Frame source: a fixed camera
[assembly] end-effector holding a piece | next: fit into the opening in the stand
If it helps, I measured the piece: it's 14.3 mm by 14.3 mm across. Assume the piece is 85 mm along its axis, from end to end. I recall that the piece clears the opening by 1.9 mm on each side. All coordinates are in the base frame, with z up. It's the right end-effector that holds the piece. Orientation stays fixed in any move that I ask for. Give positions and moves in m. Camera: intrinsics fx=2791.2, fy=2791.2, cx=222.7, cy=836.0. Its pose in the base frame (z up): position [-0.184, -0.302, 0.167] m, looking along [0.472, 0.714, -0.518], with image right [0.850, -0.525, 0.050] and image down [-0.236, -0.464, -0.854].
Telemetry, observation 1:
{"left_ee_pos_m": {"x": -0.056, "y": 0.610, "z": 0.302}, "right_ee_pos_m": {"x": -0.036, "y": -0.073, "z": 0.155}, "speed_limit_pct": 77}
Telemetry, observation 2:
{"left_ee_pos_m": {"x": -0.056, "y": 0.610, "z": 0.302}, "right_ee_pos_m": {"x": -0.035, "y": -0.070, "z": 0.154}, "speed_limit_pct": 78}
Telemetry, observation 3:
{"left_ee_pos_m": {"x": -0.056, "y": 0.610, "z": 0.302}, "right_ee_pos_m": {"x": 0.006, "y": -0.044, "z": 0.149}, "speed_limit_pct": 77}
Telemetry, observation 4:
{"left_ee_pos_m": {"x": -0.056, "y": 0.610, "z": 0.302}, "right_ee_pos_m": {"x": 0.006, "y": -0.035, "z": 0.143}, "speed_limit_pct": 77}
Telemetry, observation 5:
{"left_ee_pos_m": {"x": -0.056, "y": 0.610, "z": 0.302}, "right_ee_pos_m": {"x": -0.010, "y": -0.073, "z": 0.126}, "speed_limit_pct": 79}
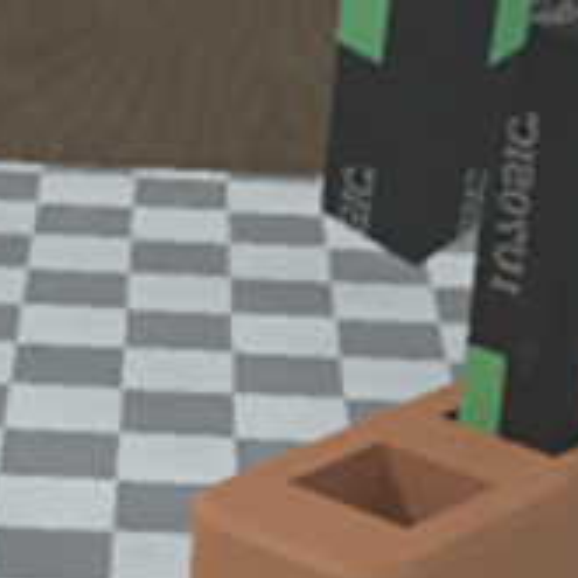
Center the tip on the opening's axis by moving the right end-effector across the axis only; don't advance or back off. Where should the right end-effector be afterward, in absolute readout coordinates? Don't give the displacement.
{"x": -0.011, "y": -0.076, "z": 0.126}

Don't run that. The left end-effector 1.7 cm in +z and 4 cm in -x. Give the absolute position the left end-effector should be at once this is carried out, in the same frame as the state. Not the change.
{"x": -0.096, "y": 0.610, "z": 0.319}

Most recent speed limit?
79%
